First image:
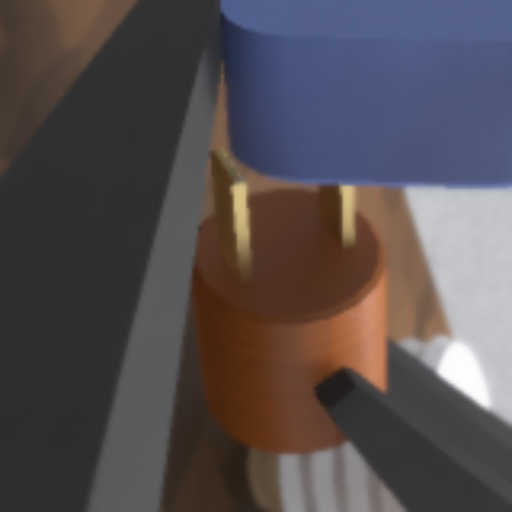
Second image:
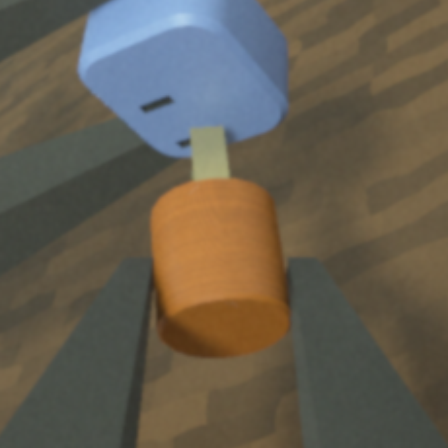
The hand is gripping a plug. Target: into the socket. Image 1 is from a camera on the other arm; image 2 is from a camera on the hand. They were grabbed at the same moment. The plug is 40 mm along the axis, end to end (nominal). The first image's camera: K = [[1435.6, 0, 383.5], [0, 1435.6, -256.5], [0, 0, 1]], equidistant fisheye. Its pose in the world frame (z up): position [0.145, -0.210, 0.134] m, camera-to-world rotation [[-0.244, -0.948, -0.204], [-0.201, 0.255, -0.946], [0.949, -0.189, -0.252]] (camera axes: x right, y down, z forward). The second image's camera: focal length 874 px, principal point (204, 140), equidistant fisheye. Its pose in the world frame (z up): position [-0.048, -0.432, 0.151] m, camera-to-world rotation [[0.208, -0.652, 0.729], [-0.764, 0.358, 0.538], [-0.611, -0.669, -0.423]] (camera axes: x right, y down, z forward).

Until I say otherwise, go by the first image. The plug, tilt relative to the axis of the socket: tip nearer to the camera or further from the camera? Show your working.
Tip at (281, 147)
30 mm back along its center line: (291, 335)
If it were straight, that would be at (291, 359)
The difference has a component of 22.4 px further from the camera
At about 5.13 px/mm, that's 22.4 / 5.13 = 4.4 mm
Its tail end leans asin(4.4 / 30) = 8° that way, so its tip points nearer to the camera
Final answer: Nearer

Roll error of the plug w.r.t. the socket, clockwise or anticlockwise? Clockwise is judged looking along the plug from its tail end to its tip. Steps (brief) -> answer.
Across its tip, its midline runs from (220, 166) to (340, 129)
Matched to the socket, that would run from (216, 143) to (346, 151)
So it's rolled about 32° clockwise
Final answer: Clockwise

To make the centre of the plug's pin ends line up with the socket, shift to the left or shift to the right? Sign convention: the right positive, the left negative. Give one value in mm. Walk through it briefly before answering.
Tip at (281, 147), socket at (346, 142)
Gap along the axis ≈ 2.5 mm
Pushed straight in, it lands at (280, 127)
Its miss has a component of 65.9 px to the left
Scale that way ≈ 9.41 px/mm
Offset = 65.9 / 9.41 = 7.0 mm
Final answer: 7.0

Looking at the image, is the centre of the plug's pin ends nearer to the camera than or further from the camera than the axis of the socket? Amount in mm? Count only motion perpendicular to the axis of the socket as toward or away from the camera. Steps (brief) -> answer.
The first image: tip at (281, 147), socket at (346, 142)
The second image: tip at (206, 149), socket at (175, 122)
Let g be the gap along the axis, d the offset away from the first image's camera, and s the offset to the right in the first image
s ≈ -7.0 mm
In the first image it looks 0.4 mm out along the axis: 0.86 g - 0.51 d - 0.01 s = 0.4
In the second image it looks 6.6 mm across the axis (right is positive): 0.87 d - 0.5 s = 6.6
Solving: g = 2.5 mm, d = 3.6 mm
Final answer: 3.6 mm further
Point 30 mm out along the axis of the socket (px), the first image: (351, 360)
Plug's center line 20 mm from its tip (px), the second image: (215, 233)
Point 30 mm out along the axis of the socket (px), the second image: (162, 258)
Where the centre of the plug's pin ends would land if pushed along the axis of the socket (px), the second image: (207, 139)

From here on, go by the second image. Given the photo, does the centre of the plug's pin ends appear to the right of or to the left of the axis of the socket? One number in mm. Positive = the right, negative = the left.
6.5

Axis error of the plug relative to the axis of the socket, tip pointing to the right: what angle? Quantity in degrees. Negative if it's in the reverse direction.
-7

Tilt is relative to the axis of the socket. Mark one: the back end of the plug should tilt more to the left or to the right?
left
